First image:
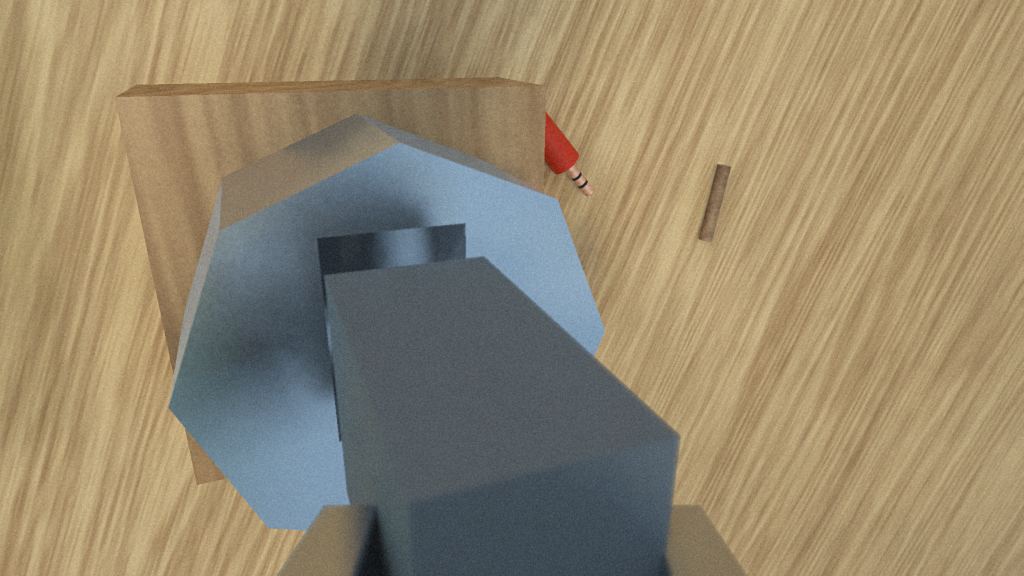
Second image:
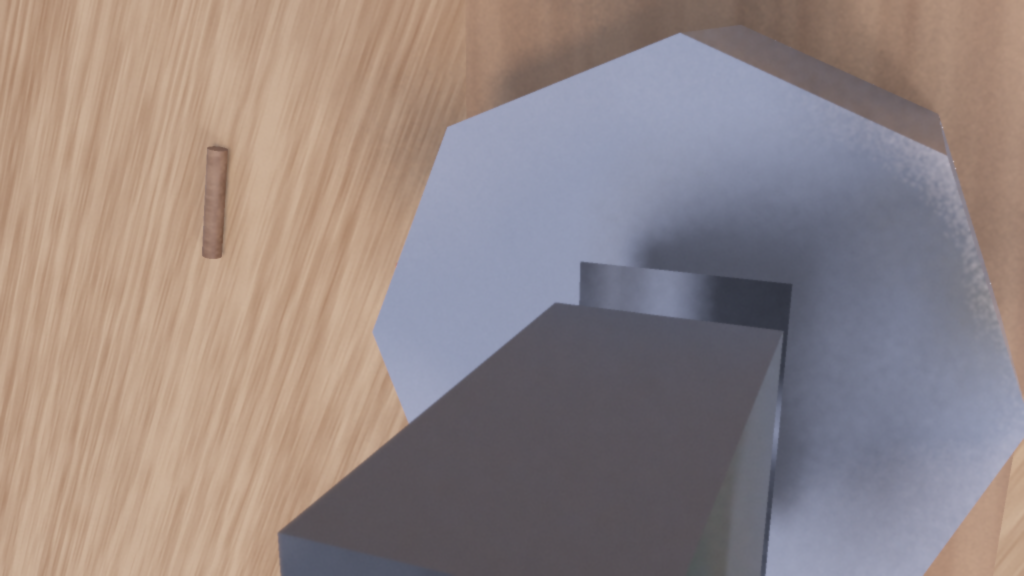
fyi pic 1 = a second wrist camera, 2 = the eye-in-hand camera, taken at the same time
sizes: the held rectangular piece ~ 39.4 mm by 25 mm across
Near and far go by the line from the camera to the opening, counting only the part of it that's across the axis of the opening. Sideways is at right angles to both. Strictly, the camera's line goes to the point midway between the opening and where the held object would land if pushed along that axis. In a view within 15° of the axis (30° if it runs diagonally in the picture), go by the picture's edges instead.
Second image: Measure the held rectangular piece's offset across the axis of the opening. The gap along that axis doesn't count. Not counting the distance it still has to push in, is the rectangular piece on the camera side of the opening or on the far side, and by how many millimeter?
On the camera side, 0.8 mm.
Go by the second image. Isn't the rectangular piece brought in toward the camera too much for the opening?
Yes
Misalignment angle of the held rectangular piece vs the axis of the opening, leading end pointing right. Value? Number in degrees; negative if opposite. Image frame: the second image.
0
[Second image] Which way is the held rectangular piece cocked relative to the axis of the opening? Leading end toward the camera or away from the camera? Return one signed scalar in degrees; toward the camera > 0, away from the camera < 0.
0
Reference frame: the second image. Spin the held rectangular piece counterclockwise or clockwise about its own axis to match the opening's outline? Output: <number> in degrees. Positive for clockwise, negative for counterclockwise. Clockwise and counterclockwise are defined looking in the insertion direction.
0
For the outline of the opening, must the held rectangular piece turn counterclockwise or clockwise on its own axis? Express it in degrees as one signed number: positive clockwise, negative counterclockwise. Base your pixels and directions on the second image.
0
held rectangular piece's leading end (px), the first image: (413, 377)
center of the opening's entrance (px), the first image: (400, 335)
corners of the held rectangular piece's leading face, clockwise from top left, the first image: (324, 275), (483, 256), (485, 459), (347, 492)
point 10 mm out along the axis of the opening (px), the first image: (413, 358)
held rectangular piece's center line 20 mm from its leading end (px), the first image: (448, 444)
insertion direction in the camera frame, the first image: [-0.37, -0.34, 0.86]
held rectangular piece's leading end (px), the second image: (655, 480)
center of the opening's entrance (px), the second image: (673, 424)
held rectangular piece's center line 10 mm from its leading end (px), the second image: (632, 522)
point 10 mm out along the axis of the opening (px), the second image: (654, 456)
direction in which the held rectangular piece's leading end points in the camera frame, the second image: [0.37, -0.26, 0.89]
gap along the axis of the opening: 16.3 mm
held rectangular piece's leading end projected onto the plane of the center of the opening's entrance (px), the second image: (685, 424)
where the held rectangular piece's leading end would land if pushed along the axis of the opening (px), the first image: (392, 337)
